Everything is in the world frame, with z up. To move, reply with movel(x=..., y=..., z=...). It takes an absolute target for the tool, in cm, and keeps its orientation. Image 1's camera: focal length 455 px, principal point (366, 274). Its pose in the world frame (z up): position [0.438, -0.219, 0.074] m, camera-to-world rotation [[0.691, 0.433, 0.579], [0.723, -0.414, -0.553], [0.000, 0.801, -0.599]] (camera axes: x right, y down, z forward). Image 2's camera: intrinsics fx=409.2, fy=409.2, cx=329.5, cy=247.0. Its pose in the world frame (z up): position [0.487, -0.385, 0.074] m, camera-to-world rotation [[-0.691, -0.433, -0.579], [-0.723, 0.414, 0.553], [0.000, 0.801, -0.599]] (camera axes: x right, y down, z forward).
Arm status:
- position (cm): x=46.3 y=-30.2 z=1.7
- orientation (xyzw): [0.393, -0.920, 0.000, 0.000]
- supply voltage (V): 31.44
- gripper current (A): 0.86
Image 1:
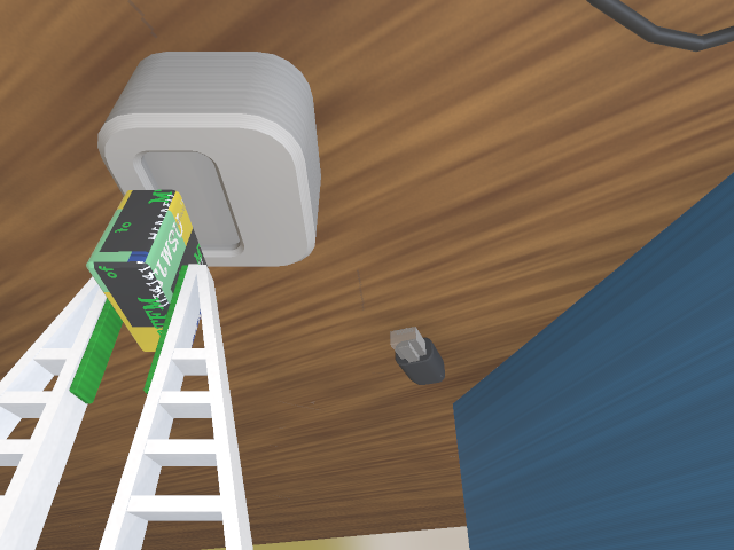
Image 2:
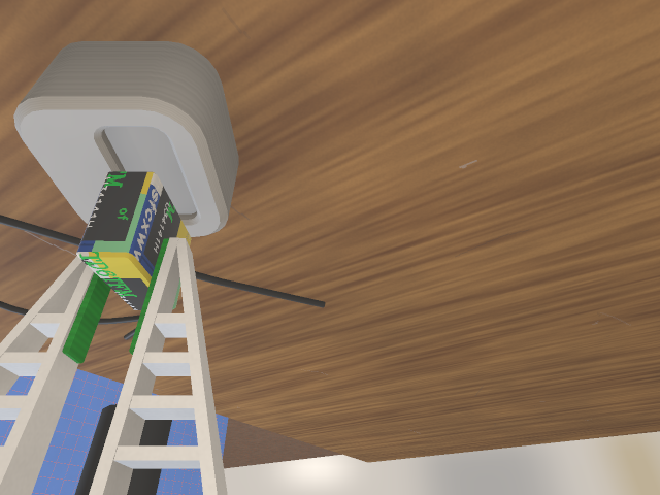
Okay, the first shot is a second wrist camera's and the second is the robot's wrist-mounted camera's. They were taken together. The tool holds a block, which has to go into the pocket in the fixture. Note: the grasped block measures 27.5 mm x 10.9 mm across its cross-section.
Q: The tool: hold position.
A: movel(x=46.3, y=-30.2, z=1.7)
